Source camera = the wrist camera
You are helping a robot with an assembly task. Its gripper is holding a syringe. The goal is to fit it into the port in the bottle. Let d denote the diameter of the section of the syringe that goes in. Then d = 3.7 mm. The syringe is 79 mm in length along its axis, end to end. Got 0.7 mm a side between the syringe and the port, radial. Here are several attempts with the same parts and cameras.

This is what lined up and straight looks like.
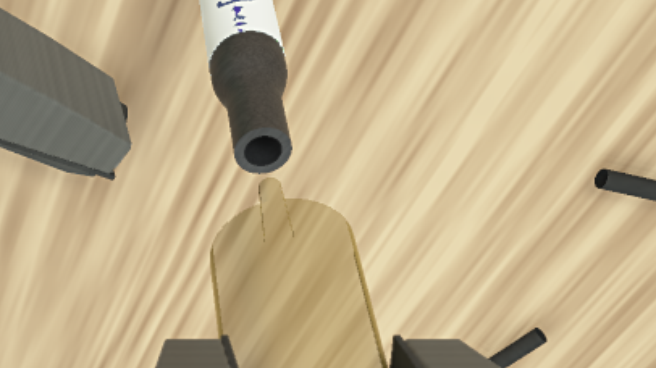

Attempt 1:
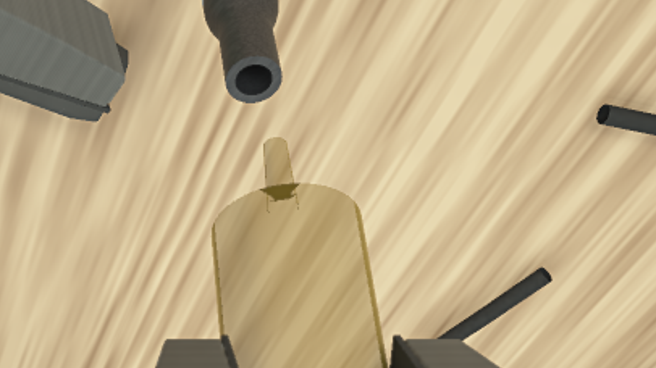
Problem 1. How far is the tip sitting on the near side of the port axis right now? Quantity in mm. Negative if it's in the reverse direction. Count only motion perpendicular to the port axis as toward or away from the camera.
3
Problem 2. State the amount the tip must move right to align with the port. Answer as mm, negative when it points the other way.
-1
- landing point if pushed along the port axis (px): [259, 60]
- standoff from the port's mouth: 18 mm
